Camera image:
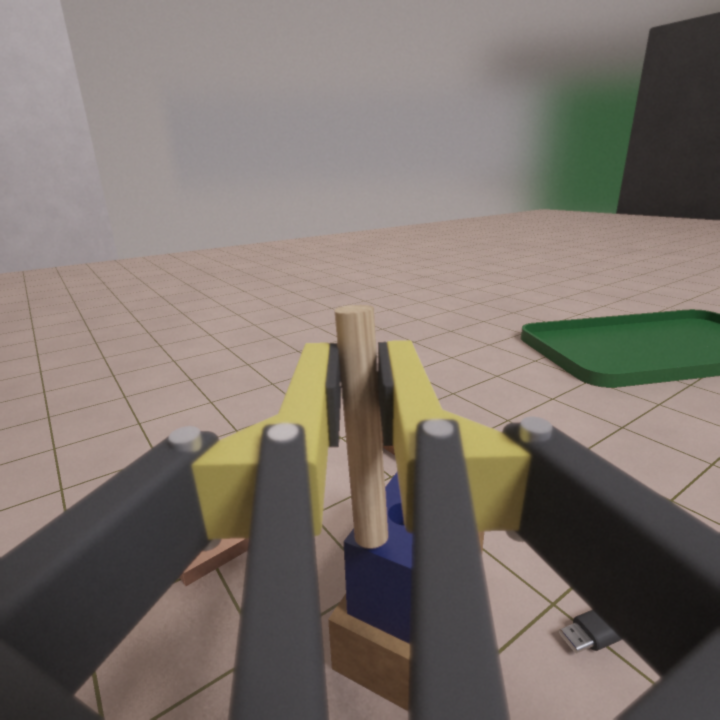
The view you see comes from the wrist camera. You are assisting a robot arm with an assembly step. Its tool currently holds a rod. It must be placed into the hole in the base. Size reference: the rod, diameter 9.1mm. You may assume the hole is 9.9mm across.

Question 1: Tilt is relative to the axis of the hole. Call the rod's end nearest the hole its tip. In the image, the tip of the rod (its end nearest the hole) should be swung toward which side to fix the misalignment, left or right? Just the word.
left

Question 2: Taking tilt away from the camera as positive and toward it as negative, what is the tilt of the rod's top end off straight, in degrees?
+5°

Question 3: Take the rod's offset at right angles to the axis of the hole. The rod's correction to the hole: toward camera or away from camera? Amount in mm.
Away from camera, 12.9 mm.

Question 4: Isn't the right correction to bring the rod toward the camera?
No

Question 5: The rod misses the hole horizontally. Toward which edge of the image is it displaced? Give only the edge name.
left

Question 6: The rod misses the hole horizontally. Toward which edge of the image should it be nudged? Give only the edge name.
right
